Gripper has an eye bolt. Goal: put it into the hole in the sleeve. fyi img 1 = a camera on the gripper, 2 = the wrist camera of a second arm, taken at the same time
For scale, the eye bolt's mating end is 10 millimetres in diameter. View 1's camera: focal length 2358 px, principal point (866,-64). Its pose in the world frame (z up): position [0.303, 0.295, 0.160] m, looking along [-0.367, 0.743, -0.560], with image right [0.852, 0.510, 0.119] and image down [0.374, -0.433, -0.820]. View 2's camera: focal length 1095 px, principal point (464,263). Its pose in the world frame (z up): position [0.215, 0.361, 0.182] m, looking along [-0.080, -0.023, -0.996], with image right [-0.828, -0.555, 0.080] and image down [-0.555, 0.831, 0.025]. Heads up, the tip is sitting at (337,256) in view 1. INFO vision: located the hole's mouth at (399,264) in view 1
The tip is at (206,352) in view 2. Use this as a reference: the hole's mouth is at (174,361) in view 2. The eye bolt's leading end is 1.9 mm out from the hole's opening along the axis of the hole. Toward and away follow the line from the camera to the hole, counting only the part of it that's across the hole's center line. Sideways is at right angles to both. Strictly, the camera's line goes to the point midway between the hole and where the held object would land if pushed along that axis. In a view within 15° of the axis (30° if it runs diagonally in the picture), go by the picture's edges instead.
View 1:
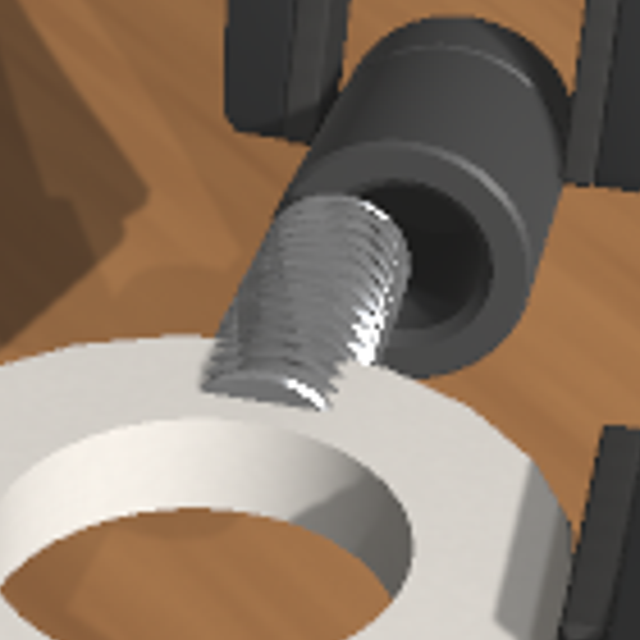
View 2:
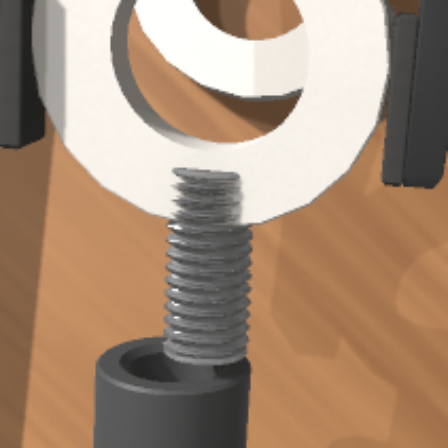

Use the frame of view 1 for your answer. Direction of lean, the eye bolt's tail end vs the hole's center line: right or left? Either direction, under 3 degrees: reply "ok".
ok
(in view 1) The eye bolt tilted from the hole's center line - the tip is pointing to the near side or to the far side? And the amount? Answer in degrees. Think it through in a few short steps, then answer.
If it were straight, the eye bolt would be seen about 30° from end-on
It's seen about 31° from end-on
Its tail end leans 31 - 30 = 1° to the far side, so its tip points to the near side
Final answer: 1 degree to the near side
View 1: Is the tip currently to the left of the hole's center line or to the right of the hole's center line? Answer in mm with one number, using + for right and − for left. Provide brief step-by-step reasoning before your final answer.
Tip at (337,256), hole at (399,264)
Gap along the axis ≈ 1.9 mm
Pushed straight in, it lands at (343,243)
Its miss has a component of 59.0 px left
Scale that way ≈ 15.07 px/mm
Offset = 59.0 / 15.07 = 3.9 mm
Final answer: -3.9
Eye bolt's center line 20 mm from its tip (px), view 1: (267,424)
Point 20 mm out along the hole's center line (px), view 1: (331,420)
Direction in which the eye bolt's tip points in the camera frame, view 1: [-0.01, -0.36, 0.93]
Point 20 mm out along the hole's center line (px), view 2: (181,198)
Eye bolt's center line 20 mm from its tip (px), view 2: (211,185)
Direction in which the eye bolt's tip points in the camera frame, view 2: [-0.09, 0.97, 0.25]
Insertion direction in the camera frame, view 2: [-0.11, 0.96, 0.27]
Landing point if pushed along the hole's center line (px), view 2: (205,367)
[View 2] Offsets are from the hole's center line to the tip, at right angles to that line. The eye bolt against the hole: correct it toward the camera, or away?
away
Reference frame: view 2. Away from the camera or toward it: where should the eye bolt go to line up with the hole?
Away from it
